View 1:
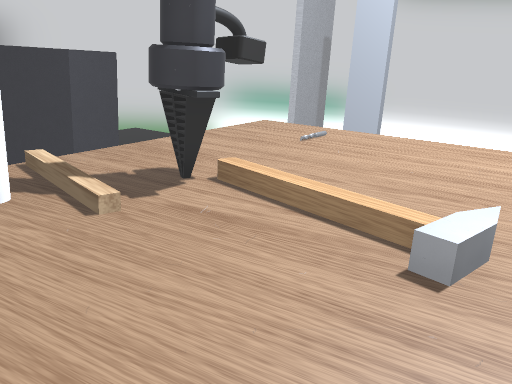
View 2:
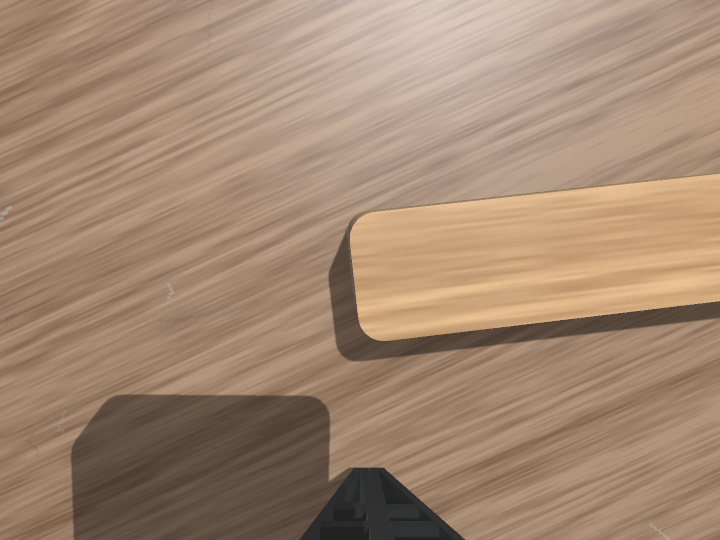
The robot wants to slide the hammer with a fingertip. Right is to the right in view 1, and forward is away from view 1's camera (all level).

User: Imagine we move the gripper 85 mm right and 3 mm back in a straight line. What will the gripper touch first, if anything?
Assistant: The hammer
